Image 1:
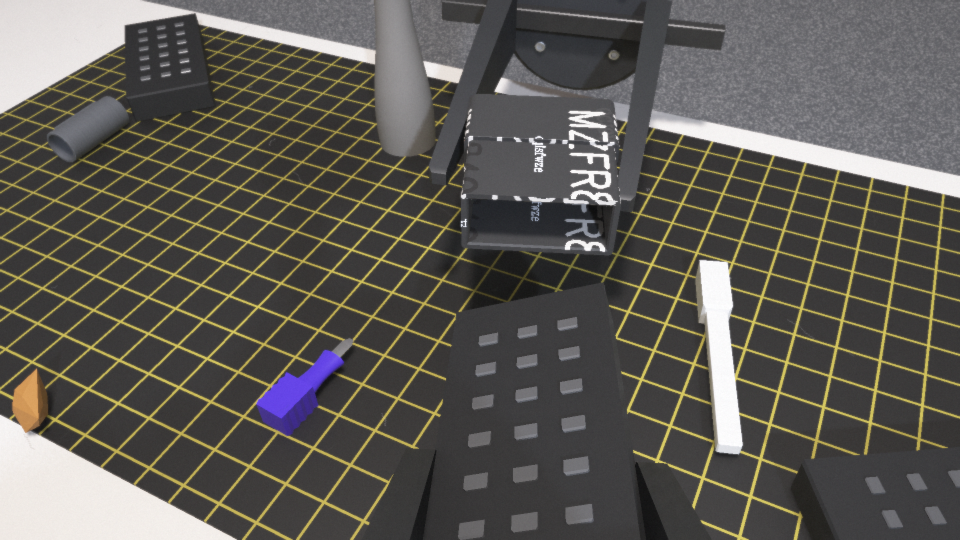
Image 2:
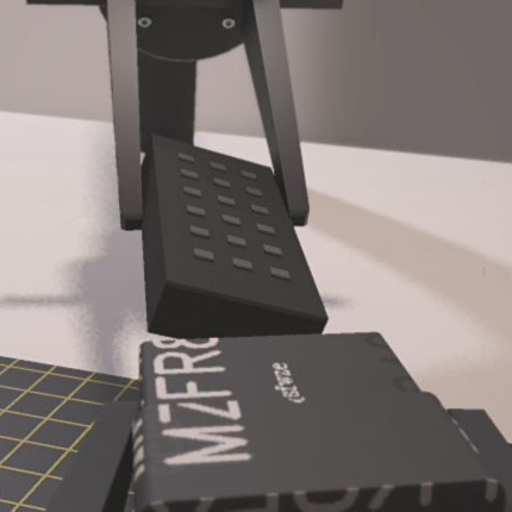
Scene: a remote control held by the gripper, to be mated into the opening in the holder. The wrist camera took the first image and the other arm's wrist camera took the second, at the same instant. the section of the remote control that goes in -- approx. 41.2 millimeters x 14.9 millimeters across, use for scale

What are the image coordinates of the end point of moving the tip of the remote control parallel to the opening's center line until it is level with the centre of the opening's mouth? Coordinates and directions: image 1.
x=536, y=231
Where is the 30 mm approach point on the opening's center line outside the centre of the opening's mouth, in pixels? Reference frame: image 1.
x=537, y=293
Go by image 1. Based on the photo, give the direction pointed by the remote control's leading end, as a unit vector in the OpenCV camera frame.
[0.06, -0.52, 0.85]
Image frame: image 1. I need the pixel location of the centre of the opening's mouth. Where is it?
x=538, y=225
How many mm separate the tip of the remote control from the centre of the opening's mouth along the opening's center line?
37.0 mm
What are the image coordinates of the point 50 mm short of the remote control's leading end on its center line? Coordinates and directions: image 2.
x=218, y=228
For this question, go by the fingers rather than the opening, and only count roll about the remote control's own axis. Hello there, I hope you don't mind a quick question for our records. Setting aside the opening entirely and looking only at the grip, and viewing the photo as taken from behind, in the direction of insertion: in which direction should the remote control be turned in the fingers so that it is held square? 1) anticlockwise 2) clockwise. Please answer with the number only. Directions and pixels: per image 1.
2
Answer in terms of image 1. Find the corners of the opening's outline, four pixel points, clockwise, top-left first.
x=468, y=199, x=613, y=206, x=606, y=250, x=468, y=243
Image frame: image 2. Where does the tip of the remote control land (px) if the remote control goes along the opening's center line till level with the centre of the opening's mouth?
x=264, y=399
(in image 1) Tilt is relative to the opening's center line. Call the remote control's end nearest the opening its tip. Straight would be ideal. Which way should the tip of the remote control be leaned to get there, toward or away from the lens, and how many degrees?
Toward the lens, 12°
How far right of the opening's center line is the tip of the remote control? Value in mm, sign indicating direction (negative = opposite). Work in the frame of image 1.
-0.5
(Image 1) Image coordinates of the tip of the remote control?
x=535, y=317
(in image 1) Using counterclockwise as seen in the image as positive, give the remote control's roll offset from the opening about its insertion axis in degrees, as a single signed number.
17
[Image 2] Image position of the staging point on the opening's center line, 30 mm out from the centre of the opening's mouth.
x=242, y=329
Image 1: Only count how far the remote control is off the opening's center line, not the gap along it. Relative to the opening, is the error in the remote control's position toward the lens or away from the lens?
Away from the lens
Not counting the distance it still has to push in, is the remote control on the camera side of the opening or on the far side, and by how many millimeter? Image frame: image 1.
On the far side, 2.4 mm.
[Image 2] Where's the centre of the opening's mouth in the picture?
x=262, y=388
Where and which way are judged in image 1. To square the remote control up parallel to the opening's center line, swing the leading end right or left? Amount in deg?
Right, 1°
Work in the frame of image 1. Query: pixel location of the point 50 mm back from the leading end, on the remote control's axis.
x=535, y=447
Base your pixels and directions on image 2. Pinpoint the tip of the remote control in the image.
x=239, y=327
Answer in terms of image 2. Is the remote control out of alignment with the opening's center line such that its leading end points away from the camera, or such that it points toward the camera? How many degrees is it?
Away, 11°
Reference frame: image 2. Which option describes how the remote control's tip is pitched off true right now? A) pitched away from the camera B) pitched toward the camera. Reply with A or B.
A
